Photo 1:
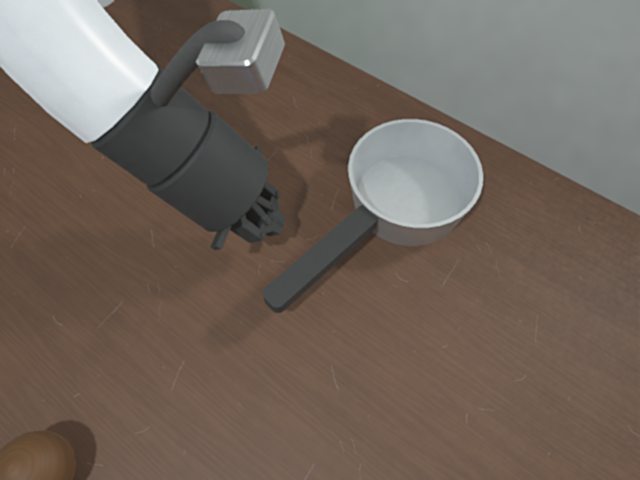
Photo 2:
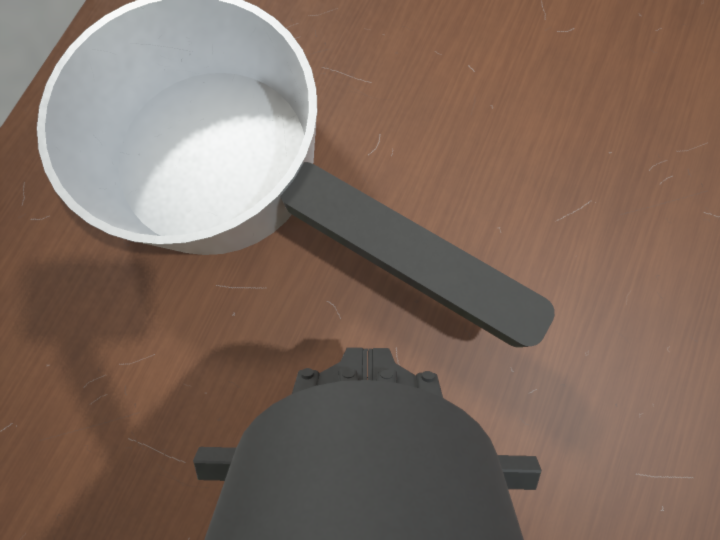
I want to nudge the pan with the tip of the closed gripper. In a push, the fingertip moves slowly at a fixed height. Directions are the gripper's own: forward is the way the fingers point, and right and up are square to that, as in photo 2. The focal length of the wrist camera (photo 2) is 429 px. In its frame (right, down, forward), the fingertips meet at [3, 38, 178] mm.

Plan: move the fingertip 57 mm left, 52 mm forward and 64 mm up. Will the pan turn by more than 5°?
No.

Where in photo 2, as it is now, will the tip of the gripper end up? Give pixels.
[247, 176]

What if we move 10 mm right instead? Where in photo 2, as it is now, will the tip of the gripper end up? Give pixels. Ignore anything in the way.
[391, 363]

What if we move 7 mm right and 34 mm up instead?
[386, 291]
